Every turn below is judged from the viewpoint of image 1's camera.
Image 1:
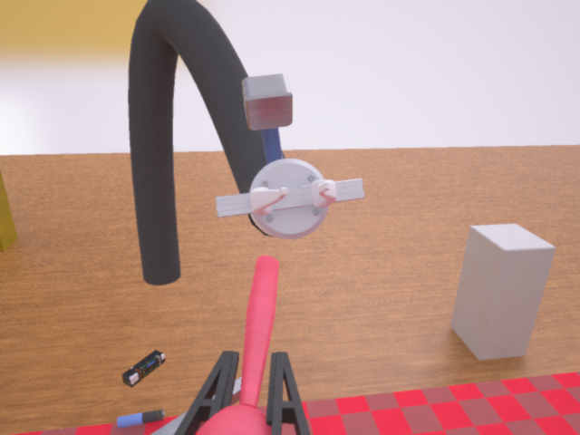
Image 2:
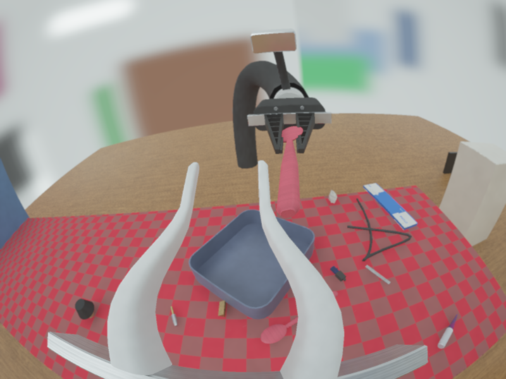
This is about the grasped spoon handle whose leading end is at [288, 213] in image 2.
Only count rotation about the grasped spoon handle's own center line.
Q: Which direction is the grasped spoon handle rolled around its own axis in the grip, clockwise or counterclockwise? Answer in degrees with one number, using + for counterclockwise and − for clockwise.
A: -17
